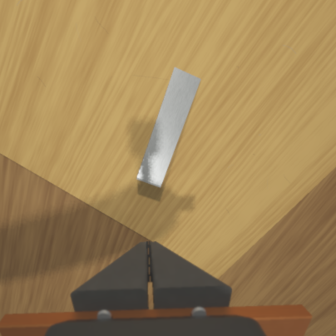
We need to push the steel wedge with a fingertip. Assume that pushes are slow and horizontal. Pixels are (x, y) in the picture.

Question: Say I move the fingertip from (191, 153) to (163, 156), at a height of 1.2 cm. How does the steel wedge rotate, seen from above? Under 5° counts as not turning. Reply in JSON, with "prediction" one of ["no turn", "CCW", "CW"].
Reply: {"prediction": "CW"}
